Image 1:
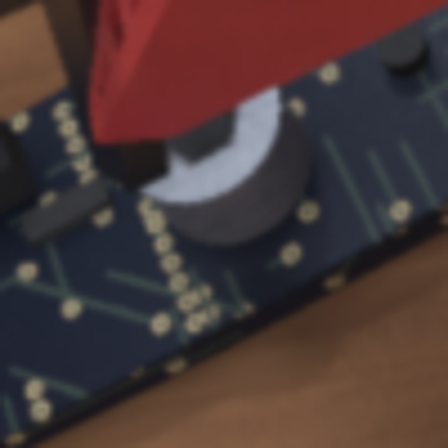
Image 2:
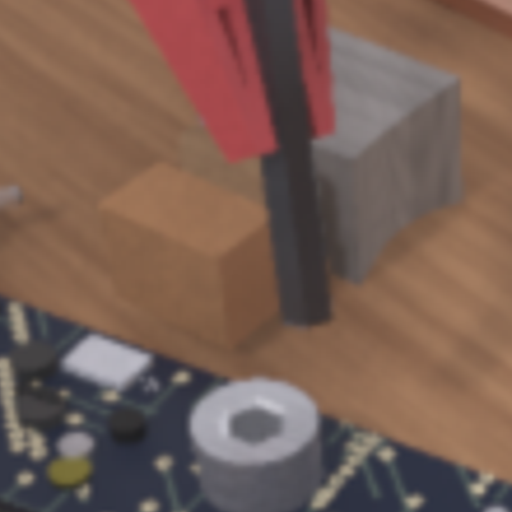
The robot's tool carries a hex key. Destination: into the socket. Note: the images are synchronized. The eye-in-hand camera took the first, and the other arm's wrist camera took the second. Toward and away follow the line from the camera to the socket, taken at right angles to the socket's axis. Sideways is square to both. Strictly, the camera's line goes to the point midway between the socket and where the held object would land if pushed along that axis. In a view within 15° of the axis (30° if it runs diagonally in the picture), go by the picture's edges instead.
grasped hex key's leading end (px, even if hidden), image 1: [136, 154]
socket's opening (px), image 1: [197, 123]
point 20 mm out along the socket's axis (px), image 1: [117, 24]
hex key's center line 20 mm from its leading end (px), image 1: [116, 76]
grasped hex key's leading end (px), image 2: [308, 320]
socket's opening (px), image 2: [254, 420]
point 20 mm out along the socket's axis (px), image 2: [239, 306]
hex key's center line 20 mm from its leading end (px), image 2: [289, 174]
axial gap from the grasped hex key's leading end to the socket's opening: 13.2 mm
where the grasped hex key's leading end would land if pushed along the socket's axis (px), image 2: [315, 394]
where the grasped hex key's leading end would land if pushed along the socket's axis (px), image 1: [188, 213]
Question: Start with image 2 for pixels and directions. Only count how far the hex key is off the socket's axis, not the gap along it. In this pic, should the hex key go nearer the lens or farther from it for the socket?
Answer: Nearer
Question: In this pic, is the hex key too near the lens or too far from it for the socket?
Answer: Too far
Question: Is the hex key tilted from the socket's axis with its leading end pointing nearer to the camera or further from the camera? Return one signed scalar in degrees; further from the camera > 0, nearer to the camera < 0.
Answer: -20.9
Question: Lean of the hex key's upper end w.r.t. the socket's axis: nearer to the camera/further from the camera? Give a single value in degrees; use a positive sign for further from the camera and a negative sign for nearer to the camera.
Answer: 20.9
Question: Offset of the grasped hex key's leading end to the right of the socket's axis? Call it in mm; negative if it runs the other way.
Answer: 8.9
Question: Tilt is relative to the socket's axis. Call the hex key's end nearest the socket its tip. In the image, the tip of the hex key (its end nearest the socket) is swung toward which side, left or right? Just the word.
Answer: right
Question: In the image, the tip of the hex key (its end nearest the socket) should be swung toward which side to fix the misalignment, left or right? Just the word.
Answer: left
